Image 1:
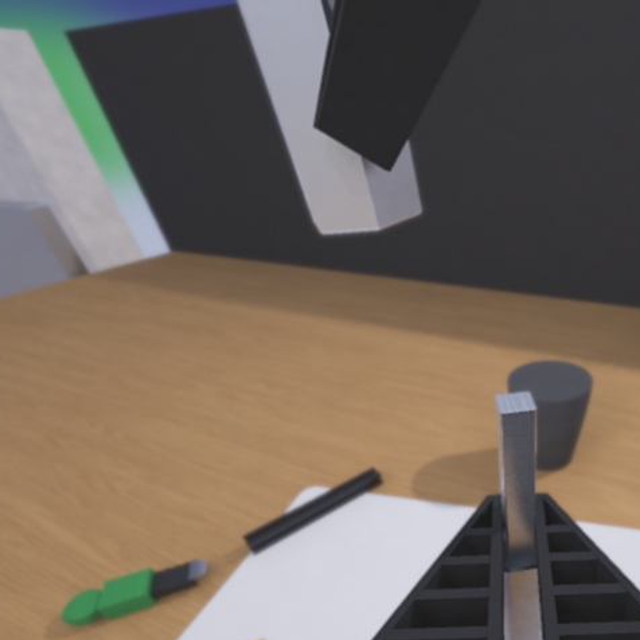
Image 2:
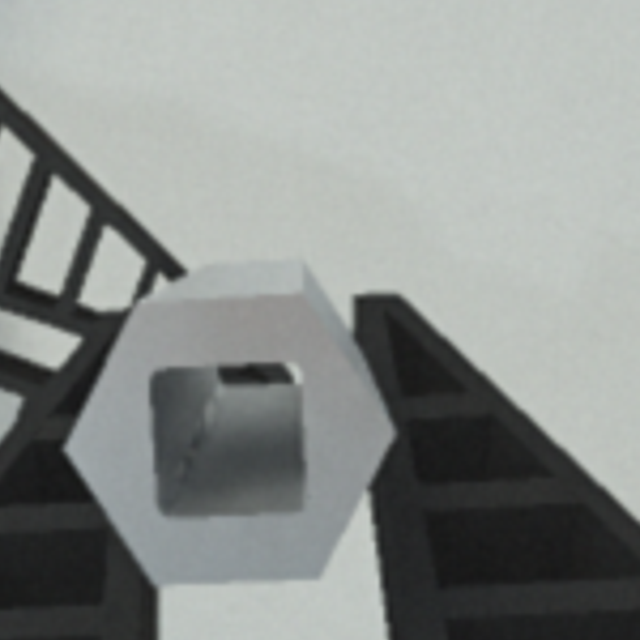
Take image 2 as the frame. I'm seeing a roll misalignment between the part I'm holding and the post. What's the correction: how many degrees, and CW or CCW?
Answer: 15° CW
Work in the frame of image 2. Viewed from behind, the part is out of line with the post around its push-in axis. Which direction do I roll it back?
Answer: Clockwise
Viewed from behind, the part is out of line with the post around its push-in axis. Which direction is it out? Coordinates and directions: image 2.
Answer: Counterclockwise
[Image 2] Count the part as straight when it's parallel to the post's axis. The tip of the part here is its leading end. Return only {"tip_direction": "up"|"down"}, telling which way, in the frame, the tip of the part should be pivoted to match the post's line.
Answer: {"tip_direction": "up"}
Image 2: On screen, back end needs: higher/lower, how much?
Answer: Lower, 4°
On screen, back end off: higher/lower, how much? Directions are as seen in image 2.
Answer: Higher, 4°
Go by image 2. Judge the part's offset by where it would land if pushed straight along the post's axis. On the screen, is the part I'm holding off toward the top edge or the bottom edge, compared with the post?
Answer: top
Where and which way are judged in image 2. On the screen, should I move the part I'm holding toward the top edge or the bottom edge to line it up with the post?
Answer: bottom
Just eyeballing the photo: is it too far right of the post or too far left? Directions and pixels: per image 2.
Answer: It's too far right.
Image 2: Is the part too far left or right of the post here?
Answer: right
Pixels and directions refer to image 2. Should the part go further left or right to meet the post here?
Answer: left
